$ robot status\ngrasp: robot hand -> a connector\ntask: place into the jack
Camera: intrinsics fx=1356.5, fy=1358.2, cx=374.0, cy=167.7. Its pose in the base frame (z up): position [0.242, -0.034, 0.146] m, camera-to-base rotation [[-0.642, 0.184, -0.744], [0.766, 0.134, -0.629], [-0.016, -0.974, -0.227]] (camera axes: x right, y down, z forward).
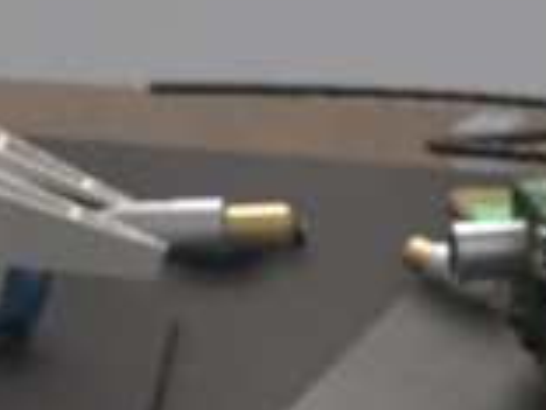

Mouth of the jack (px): [453, 254]
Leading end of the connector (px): [292, 227]
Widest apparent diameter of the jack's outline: 43 px
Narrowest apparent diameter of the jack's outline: 8 px
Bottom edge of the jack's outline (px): [454, 276]
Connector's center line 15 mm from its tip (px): [217, 230]
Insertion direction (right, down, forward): [0.99, -0.05, 0.13]
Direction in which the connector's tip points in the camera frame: [0.99, -0.04, 0.10]
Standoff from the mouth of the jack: 34 mm
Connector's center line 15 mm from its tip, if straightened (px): [217, 231]
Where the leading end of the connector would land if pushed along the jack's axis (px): [457, 218]

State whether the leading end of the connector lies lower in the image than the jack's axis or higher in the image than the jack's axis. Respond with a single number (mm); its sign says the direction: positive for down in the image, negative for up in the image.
-7

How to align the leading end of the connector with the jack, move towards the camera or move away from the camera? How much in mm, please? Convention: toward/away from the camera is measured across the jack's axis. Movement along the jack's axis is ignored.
Can't tell exactly from this view: somewhere between 6 mm towards and 11 mm away. I'd look again from closer, or from another side.

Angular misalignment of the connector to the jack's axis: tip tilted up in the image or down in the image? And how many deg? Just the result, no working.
1 degree down

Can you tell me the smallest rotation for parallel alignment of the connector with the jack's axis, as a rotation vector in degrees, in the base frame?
[0, 0, 2]

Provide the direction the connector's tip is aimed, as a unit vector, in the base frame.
[-0.72, 0.69, 0.00]

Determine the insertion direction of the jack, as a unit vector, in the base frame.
[-0.74, 0.67, 0.00]
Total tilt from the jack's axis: 2 degrees
